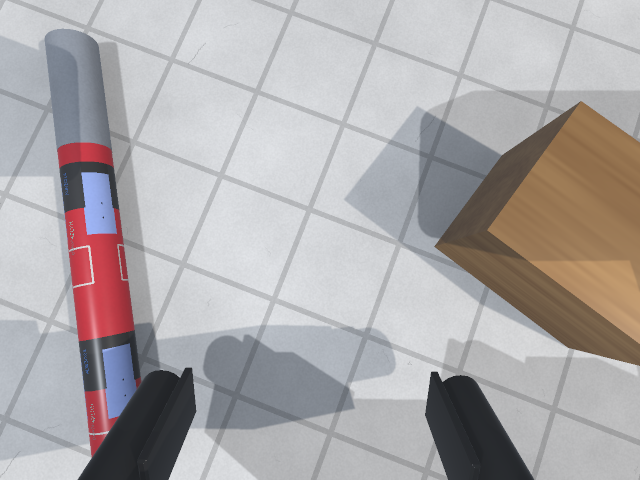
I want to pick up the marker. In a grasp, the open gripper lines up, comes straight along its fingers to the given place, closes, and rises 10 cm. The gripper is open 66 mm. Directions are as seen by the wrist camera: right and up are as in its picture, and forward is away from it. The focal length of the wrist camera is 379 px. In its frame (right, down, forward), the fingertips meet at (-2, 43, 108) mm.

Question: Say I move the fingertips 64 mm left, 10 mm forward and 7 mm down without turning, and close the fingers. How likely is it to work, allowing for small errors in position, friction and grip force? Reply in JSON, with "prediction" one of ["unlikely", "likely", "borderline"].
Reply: {"prediction": "borderline"}

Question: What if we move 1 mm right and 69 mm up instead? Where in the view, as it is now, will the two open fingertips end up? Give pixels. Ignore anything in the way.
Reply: (199, 144) and (431, 150)

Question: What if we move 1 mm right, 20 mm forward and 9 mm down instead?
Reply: (217, 391) and (414, 394)
